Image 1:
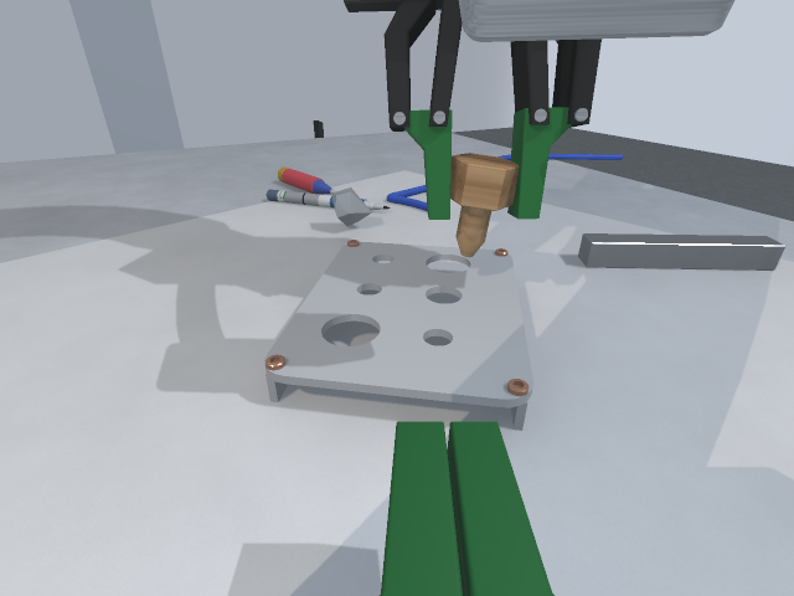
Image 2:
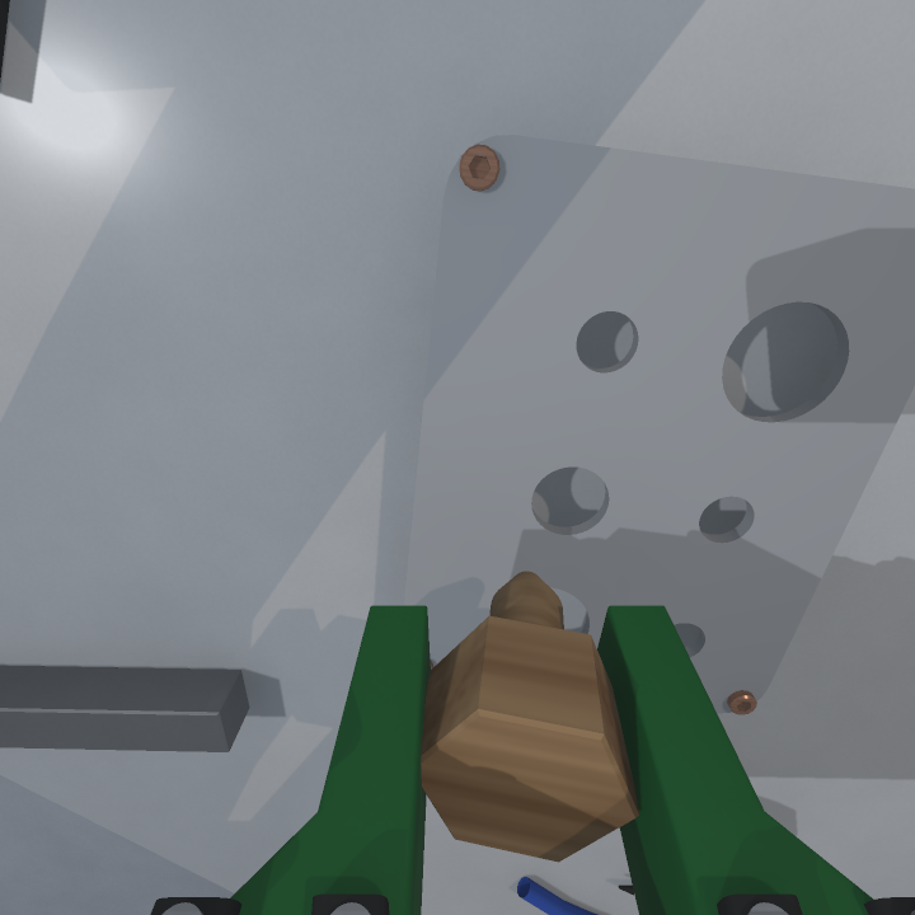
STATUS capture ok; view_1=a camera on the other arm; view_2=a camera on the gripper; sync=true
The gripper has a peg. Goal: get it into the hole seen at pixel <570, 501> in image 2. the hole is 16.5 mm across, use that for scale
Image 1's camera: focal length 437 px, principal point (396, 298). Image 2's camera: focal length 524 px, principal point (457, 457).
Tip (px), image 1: (467, 254)
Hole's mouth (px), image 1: (443, 294)
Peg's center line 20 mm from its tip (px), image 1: (475, 212)
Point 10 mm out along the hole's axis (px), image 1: (444, 274)
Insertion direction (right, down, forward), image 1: [0.00, 0.87, 0.49]
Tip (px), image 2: (527, 582)
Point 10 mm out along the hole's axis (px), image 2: (579, 526)
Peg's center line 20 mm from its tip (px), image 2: (525, 660)
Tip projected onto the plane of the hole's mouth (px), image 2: (520, 539)
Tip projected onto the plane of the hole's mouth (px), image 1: (464, 285)
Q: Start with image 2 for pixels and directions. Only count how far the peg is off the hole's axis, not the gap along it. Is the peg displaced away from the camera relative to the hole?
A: Yes
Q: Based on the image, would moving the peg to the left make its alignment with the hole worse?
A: Yes
